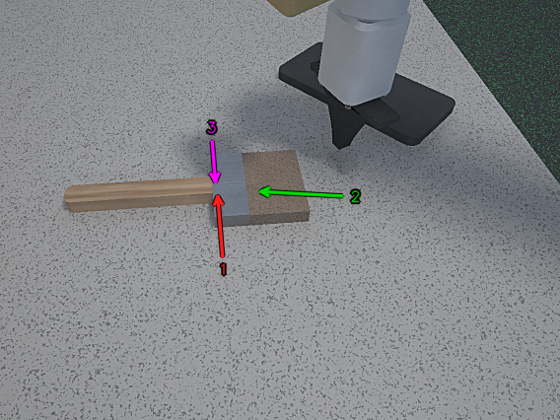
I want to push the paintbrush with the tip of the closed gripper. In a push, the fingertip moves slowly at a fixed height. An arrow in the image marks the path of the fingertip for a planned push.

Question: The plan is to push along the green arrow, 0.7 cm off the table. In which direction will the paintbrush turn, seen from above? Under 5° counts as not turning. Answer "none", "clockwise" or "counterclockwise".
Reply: none
